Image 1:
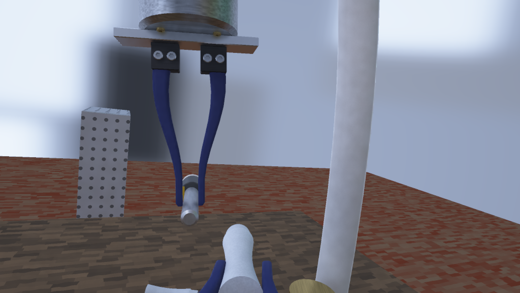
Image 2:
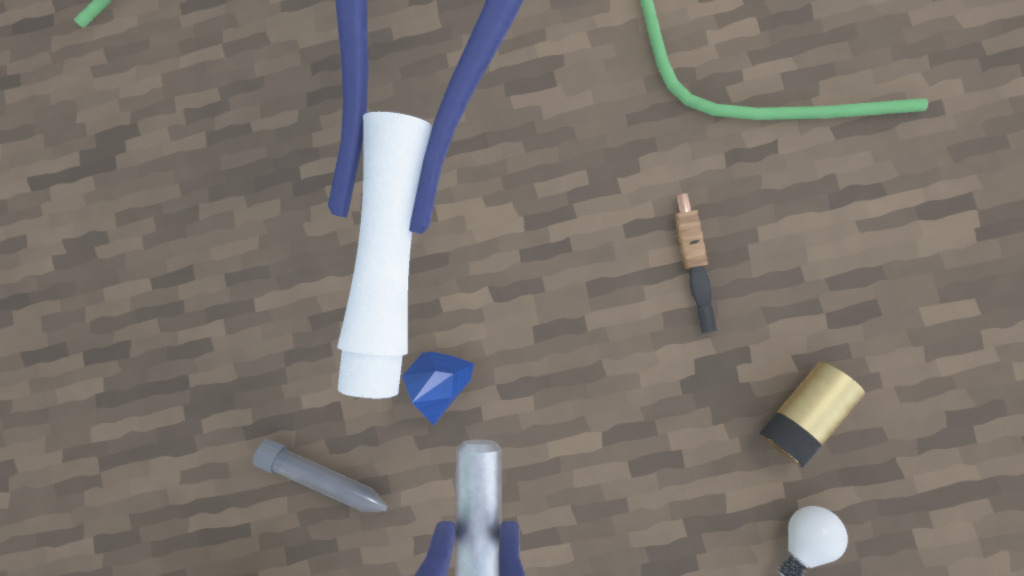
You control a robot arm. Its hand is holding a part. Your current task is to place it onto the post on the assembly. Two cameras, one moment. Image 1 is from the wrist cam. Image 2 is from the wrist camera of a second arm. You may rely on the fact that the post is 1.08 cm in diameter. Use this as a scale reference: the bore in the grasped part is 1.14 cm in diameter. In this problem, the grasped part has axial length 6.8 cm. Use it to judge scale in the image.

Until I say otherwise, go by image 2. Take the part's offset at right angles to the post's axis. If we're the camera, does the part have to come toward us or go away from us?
toward us
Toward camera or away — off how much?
12.0 mm away from the camera.
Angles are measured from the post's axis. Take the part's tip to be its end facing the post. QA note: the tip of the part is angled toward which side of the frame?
Left
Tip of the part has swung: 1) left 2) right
1
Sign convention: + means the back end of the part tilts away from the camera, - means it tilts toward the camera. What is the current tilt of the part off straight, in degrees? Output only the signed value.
-7
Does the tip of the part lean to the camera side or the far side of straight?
It leans to the far side, by 7°.
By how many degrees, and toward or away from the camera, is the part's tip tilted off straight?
7 degrees, away from the camera.
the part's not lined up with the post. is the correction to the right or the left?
to the right
